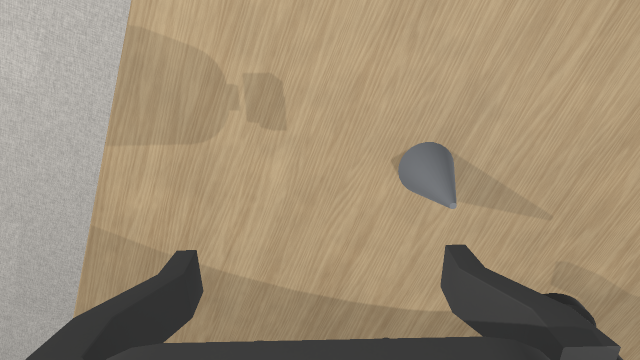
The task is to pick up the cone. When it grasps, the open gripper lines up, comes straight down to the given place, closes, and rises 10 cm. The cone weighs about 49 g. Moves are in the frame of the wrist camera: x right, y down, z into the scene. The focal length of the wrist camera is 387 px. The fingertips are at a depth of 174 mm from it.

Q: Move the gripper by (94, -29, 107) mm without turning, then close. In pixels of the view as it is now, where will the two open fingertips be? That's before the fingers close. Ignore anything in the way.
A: (375, 197) and (525, 194)

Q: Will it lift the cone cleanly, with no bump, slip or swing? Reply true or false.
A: true

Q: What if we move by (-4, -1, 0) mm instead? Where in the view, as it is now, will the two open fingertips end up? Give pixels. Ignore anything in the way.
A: (191, 270) and (433, 265)

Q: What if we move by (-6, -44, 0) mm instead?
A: (186, 174) and (429, 169)

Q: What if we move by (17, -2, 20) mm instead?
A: (246, 258) and (464, 253)

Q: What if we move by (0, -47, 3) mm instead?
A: (202, 166) and (440, 161)

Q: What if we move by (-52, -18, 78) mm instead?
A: (158, 215) and (325, 212)

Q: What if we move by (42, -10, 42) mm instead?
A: (299, 236) and (495, 232)
